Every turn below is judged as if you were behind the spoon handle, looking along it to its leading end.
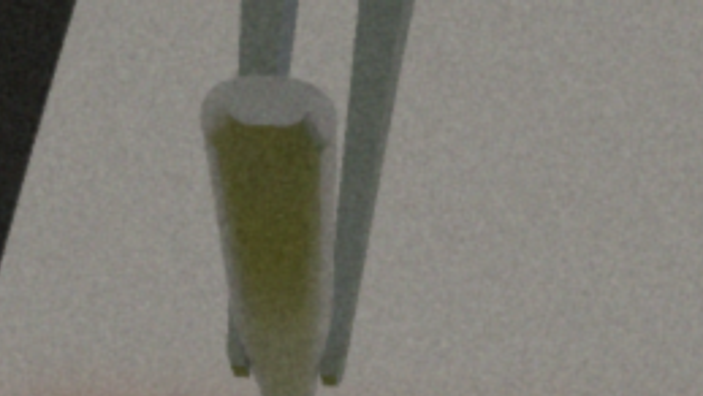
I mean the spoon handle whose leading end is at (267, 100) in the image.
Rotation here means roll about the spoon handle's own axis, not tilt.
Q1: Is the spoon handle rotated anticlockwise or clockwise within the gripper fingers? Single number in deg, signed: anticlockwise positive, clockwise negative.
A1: -6
